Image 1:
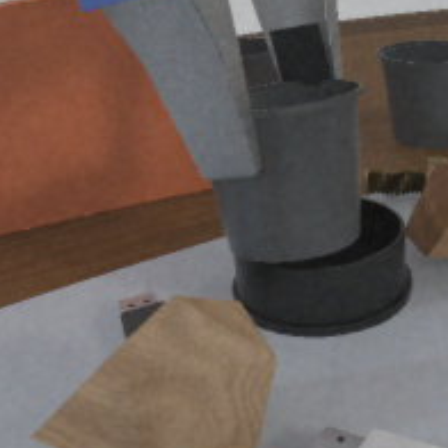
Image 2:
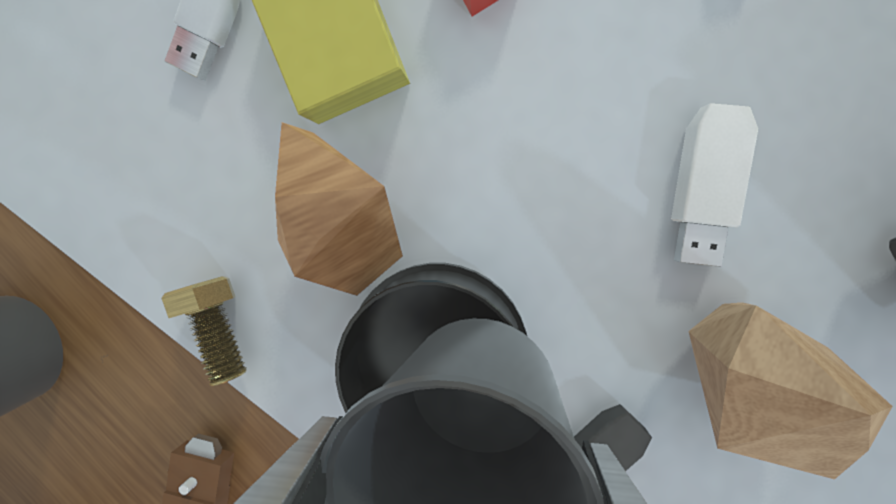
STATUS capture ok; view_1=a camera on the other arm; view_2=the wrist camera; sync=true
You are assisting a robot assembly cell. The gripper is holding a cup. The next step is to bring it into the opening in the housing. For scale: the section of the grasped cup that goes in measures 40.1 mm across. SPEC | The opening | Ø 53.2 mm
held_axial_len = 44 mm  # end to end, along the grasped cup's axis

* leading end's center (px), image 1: (294, 237)
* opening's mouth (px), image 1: (317, 227)
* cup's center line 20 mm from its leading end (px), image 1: (285, 174)
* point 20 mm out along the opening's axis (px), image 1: (312, 169)
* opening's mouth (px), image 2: (429, 376)
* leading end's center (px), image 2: (480, 388)
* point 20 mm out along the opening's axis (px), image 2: (417, 410)
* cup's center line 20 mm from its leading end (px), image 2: (470, 432)
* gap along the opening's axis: 3.2 mm
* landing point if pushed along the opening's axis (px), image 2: (480, 383)
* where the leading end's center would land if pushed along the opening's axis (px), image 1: (295, 247)
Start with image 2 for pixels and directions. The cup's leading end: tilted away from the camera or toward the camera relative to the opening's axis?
toward
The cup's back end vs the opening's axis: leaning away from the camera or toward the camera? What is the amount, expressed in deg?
6 degrees away
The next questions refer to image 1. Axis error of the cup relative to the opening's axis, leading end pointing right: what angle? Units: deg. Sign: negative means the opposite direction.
2
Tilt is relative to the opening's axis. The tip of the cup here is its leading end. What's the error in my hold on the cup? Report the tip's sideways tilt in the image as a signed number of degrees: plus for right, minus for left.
2°
